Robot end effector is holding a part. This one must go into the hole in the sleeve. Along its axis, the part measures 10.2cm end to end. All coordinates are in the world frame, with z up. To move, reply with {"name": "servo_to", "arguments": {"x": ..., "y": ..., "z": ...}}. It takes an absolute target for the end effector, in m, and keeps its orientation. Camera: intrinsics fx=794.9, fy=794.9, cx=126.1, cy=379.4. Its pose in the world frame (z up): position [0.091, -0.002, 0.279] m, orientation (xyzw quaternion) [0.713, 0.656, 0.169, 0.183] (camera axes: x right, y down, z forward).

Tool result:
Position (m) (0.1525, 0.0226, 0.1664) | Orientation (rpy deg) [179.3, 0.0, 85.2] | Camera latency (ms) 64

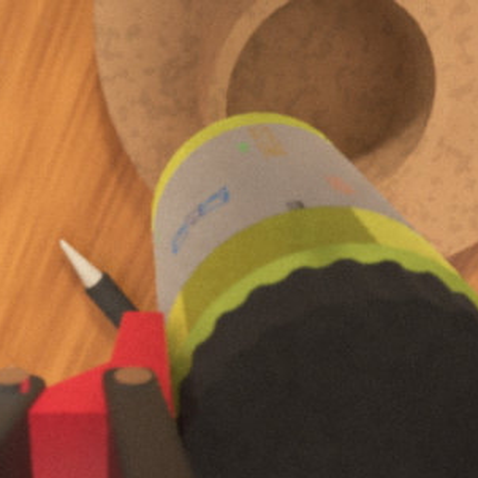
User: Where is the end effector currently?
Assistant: (0.1525, 0.0226, 0.1664)
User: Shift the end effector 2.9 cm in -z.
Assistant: {"name": "servo_to", "arguments": {"x": 0.1525, "y": 0.0226, "z": 0.1374}}
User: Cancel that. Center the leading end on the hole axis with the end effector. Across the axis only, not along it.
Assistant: {"name": "servo_to", "arguments": {"x": 0.1350, "y": 0.0490, "z": 0.1664}}
